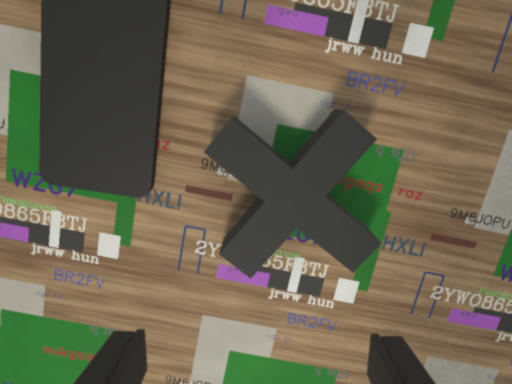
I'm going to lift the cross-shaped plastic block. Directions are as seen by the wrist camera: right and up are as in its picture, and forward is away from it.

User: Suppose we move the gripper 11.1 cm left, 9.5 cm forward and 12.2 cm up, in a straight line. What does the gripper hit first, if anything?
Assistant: Nothing

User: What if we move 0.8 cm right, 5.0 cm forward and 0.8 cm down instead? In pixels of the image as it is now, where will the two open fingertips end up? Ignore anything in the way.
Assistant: [198, 319] and [351, 321]

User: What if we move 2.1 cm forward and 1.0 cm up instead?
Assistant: [164, 296] and [350, 300]

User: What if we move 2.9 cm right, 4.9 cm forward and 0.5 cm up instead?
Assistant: [248, 289] and [402, 292]
